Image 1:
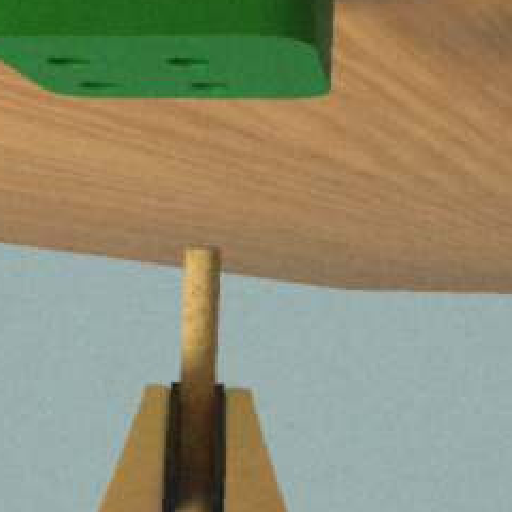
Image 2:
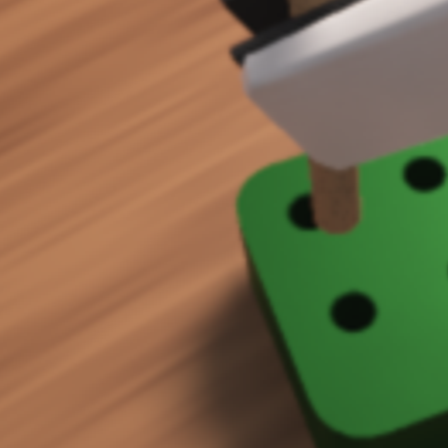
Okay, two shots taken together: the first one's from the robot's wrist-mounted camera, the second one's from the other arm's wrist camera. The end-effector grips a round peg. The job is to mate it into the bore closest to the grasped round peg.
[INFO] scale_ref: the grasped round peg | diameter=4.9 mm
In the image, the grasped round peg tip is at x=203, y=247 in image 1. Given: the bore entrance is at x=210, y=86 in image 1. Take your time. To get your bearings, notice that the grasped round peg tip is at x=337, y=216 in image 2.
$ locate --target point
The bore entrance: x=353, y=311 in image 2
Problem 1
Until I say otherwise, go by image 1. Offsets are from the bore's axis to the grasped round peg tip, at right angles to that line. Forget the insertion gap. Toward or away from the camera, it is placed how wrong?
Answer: Too far away from the camera
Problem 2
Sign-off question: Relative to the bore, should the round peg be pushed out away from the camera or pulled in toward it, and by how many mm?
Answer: In toward the camera, 0.8 mm
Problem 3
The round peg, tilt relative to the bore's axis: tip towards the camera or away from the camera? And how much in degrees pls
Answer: 0°
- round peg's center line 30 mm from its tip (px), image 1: x=194, y=467
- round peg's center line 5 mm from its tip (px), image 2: x=335, y=190
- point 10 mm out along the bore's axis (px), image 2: x=349, y=270
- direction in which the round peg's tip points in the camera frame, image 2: [-0.06, 0.52, 0.85]
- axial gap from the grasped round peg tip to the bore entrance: 21.6 mm
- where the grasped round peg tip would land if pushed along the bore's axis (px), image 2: x=346, y=312
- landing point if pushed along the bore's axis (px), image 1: x=209, y=88
